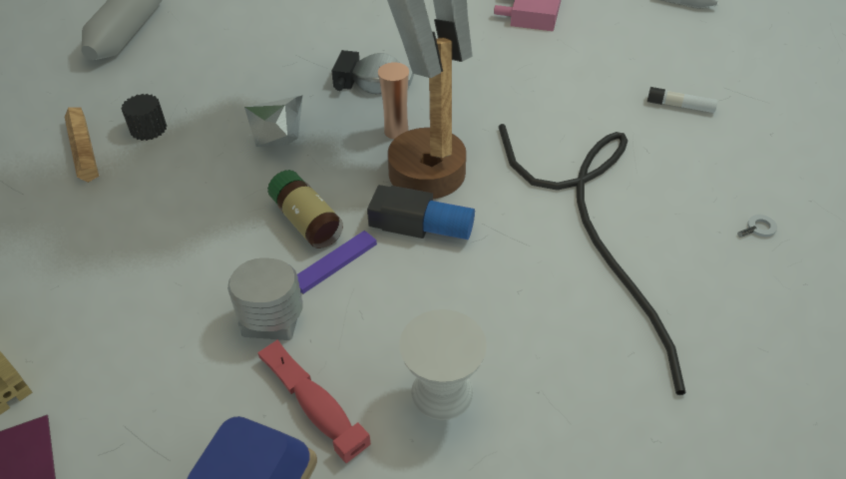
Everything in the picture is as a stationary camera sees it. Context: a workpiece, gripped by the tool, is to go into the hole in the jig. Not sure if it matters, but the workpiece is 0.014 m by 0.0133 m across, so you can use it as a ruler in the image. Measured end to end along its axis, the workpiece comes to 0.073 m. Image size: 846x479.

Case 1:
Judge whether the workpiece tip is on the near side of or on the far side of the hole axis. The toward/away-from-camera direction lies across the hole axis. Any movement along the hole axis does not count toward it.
near side
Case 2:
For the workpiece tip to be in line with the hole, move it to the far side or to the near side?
far side
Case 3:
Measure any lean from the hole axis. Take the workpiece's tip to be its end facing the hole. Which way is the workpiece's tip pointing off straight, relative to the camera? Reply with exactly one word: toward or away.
toward
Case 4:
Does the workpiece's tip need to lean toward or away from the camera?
It needs to lean away from the camera.
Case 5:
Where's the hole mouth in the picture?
(430, 158)
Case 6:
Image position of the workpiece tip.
(440, 154)
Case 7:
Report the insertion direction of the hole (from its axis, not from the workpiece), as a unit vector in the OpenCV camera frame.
[0.01, 0.68, 0.73]
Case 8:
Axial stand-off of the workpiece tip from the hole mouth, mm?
9.1 mm
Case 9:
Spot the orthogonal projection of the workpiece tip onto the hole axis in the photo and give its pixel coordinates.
(430, 148)
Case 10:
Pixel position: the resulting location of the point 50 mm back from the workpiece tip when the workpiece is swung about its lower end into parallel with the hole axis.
(441, 90)
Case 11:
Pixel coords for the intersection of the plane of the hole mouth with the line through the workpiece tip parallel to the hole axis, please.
(440, 165)
